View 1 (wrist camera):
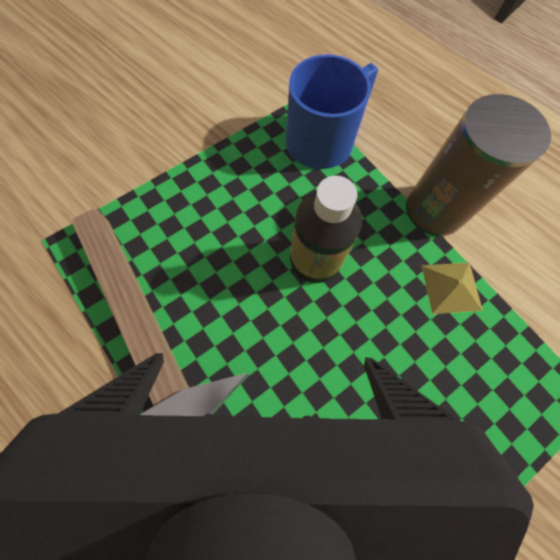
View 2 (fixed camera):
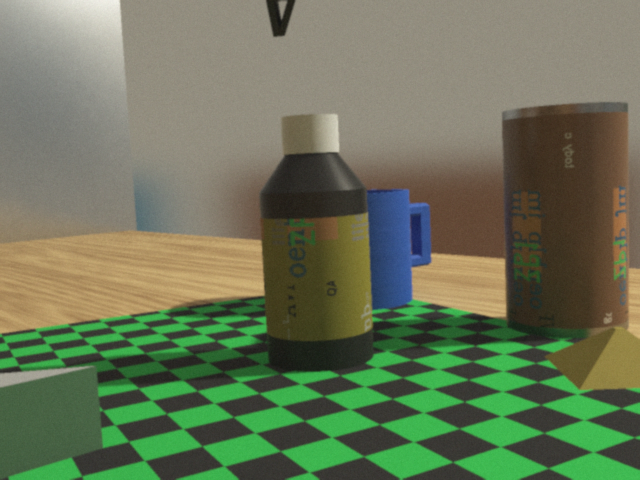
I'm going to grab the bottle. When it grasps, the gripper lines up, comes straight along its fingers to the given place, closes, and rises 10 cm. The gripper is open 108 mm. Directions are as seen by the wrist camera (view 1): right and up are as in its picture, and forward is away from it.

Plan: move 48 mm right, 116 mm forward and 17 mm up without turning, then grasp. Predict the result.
The fingers miss it, and close on air.

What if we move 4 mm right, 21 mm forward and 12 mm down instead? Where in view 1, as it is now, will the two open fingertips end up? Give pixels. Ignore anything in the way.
(181, 369) and (362, 373)

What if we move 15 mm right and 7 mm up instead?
(192, 344) and (392, 348)

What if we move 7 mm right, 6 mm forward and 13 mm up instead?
(180, 331) and (374, 335)

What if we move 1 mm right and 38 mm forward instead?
(184, 344) and (351, 348)

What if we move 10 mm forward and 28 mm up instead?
(169, 304) and (360, 308)

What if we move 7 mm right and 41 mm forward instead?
(194, 343) and (359, 347)

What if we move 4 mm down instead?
(163, 364) and (364, 368)

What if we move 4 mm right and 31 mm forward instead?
(186, 346) and (358, 350)
